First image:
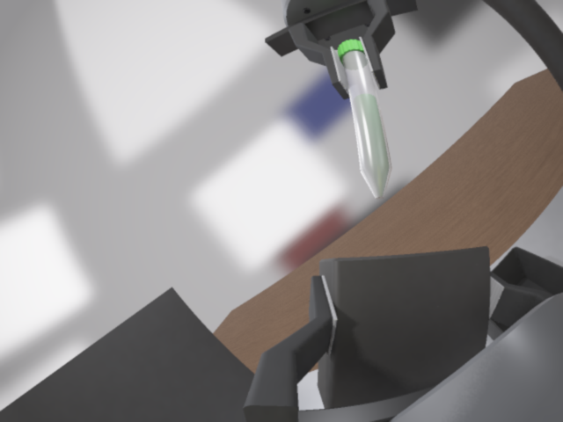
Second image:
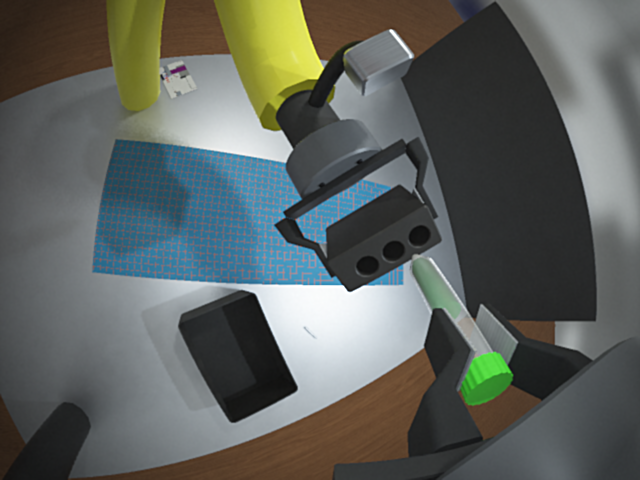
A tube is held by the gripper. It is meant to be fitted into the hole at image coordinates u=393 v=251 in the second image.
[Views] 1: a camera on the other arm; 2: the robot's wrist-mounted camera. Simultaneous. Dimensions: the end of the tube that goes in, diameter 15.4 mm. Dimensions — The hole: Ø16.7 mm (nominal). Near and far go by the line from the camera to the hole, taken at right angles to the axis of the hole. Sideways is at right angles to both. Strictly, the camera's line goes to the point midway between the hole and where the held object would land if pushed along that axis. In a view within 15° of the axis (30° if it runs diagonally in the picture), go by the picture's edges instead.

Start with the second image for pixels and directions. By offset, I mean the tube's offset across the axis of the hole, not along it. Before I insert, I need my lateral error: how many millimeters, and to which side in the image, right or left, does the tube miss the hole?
10.8 mm, right

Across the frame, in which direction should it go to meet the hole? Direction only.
left

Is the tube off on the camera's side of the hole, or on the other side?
the camera's side

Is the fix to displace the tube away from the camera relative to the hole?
Yes

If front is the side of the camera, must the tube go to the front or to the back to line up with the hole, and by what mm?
To the back, 4.3 mm.
